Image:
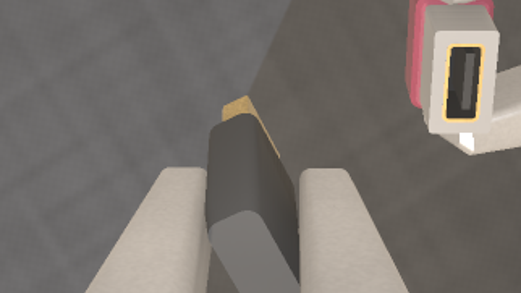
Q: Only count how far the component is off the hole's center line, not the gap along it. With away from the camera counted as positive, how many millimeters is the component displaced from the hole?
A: 1.3 mm
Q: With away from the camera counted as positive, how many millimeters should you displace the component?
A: -1.3 mm
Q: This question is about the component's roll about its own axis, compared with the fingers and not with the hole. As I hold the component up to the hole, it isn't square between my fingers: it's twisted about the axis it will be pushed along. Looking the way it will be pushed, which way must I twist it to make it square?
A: Clockwise
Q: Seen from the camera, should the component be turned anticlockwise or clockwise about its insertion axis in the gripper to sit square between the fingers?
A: Clockwise
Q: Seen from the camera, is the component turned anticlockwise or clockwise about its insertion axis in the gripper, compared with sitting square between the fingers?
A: Anticlockwise
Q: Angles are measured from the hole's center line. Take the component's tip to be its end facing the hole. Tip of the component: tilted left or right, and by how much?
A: Left by 2°
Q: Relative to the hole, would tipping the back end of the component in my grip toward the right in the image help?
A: No
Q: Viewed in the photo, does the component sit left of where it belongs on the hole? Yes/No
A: Yes
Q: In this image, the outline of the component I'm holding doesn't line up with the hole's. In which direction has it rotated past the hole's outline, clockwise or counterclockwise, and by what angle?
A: Counterclockwise, 26°.
